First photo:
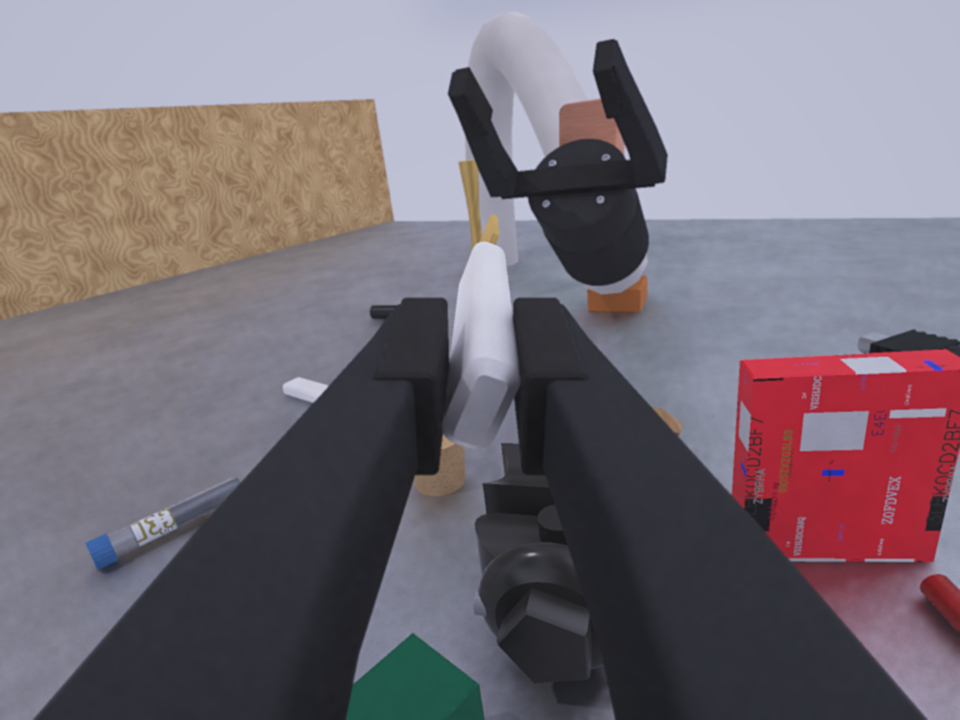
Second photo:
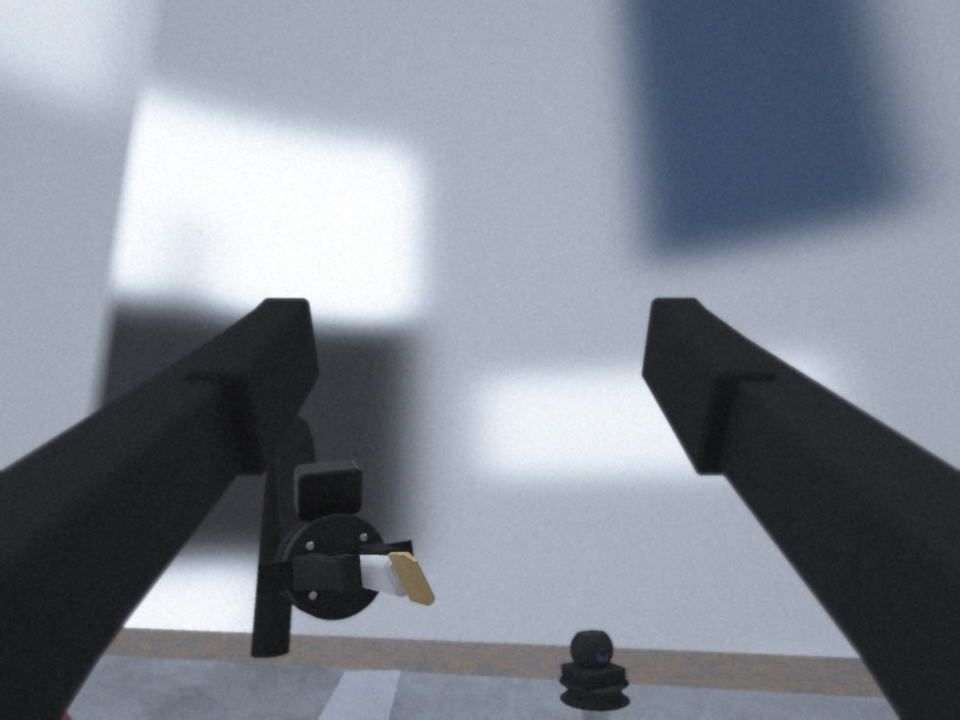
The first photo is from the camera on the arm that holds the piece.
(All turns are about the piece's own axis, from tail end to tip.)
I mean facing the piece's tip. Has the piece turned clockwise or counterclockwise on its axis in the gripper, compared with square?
counterclockwise
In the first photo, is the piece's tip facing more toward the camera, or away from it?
away
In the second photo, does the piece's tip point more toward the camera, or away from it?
toward
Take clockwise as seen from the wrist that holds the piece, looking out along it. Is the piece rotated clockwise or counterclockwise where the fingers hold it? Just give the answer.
clockwise
